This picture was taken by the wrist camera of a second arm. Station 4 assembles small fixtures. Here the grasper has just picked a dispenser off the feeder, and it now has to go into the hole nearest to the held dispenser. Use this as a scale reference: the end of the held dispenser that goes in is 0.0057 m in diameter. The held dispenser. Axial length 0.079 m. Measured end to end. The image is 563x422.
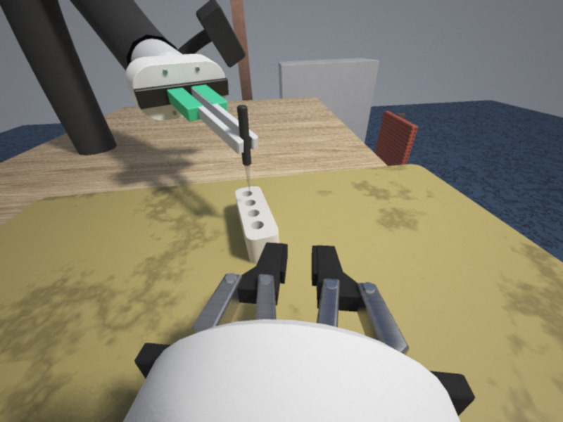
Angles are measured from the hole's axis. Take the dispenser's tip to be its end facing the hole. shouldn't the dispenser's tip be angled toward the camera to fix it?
yes

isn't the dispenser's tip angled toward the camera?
no

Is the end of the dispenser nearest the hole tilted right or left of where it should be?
left

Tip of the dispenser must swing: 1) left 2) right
2

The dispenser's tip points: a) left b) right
a
